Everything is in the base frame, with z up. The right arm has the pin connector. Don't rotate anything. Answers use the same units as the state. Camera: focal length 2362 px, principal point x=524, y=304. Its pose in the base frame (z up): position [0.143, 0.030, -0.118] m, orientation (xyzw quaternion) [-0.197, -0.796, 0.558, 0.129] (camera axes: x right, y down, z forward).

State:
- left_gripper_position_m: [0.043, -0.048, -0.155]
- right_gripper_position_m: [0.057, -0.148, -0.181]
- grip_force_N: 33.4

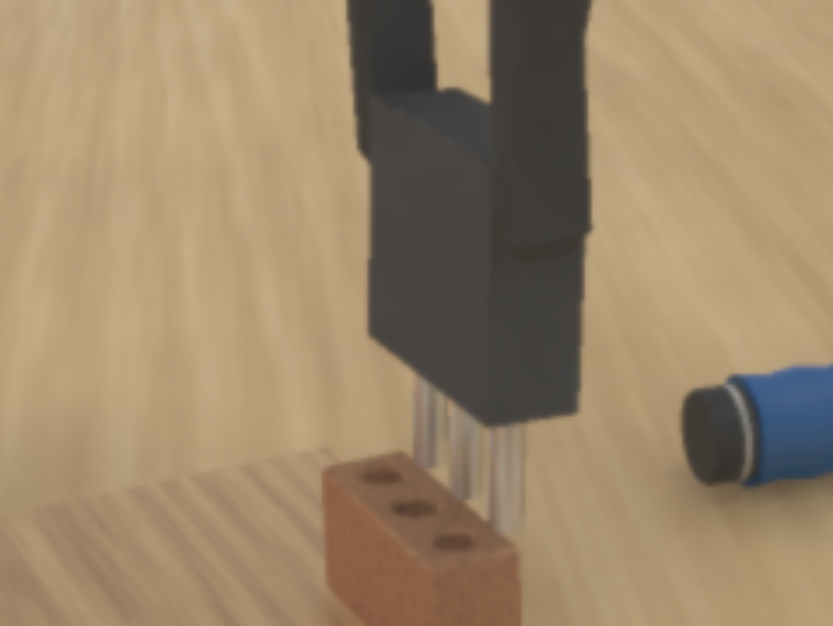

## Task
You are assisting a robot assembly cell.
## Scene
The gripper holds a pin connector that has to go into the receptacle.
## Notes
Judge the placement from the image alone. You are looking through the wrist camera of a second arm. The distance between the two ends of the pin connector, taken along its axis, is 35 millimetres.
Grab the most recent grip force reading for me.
33.4 N

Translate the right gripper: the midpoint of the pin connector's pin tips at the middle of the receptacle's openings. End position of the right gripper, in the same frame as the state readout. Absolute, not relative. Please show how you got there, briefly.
Now at [0.057, -0.148, -0.181]
Move by [0.004, -0.001, -0.001]
x: 0.057 + 0.004 = 0.061
y: -0.148 - 0.001 = -0.149
z: -0.181 - 0.001 = -0.182
Final answer: [0.061, -0.149, -0.182]
